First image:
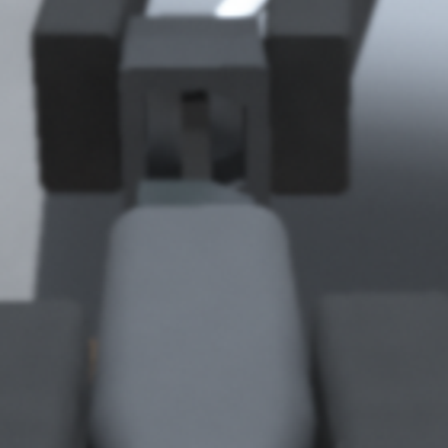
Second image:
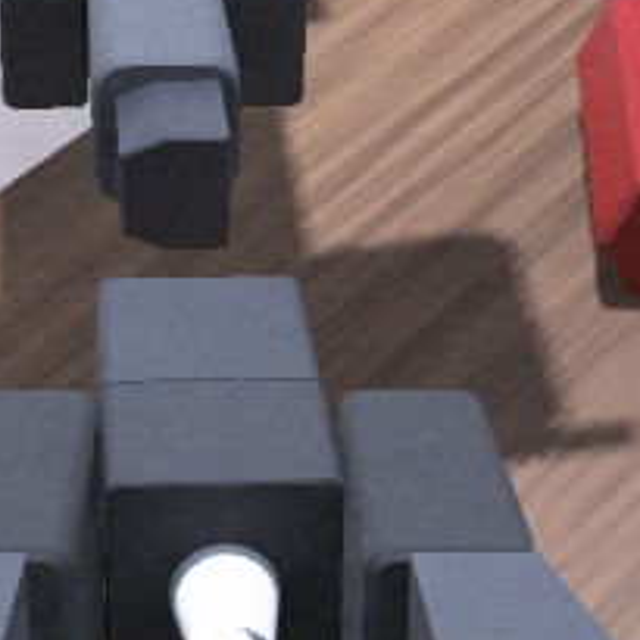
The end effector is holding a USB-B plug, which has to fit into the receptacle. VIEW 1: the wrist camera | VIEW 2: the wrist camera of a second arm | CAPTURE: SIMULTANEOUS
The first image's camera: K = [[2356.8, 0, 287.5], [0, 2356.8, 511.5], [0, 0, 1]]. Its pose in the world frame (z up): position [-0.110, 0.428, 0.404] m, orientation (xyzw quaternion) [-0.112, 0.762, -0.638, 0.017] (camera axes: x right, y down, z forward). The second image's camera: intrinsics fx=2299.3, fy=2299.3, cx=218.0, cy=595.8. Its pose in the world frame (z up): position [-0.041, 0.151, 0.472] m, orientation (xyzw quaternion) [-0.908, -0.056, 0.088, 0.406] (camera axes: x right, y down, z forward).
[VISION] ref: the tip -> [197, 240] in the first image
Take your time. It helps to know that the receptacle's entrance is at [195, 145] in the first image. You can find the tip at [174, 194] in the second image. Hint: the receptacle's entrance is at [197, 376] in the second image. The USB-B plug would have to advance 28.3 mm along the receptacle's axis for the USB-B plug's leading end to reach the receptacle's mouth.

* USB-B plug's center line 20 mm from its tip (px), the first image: [200, 330]
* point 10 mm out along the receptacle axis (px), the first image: [196, 175]
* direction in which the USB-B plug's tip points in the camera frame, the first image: [-0.04, -0.36, 0.93]
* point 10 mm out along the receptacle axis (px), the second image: [188, 304]
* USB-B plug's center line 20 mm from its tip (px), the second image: [162, 97]
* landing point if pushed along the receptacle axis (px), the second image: [197, 376]
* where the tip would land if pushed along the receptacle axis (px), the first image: [195, 145]

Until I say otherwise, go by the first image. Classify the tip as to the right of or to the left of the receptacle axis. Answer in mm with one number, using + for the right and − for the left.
0
